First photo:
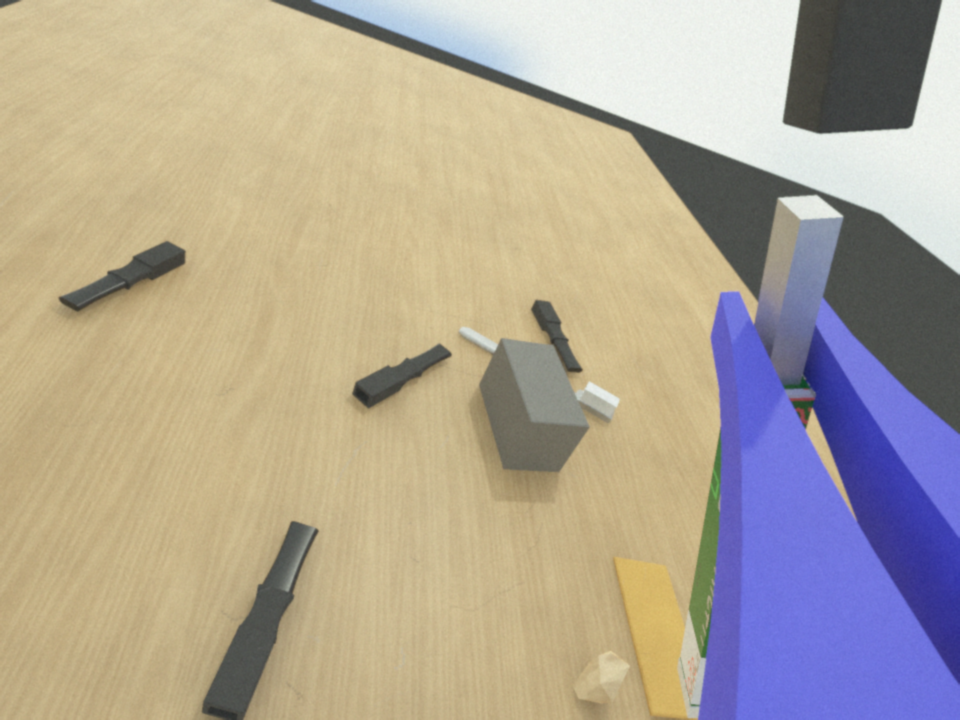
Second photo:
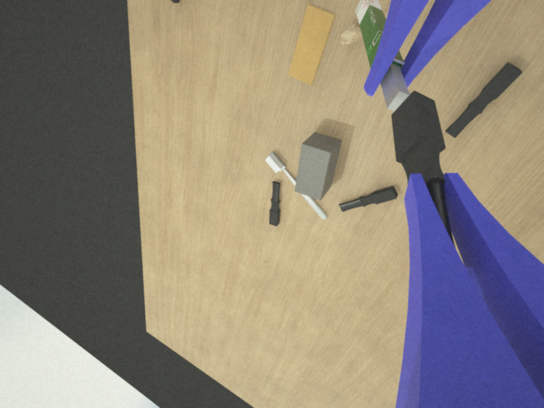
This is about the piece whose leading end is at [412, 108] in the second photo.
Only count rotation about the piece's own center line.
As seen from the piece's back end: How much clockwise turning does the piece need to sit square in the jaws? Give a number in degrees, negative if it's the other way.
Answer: -28
